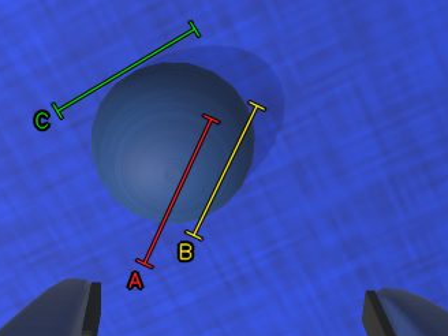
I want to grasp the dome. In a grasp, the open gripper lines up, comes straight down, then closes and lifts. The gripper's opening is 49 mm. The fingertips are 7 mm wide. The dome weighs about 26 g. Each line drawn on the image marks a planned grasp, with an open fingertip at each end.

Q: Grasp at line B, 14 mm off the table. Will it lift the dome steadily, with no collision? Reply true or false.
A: false
